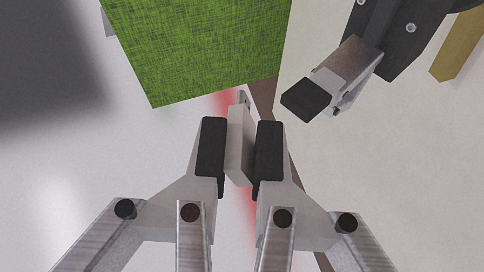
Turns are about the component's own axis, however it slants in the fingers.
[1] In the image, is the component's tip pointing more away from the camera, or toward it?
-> Away

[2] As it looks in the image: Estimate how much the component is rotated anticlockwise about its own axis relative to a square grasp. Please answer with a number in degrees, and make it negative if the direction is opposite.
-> 19

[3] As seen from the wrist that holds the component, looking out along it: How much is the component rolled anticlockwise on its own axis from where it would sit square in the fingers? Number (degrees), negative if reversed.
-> 19

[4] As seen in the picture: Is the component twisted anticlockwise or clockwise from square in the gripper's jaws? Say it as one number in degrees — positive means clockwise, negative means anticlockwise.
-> -19

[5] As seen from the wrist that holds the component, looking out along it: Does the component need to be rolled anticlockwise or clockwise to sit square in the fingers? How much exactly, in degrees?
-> Clockwise, 19°
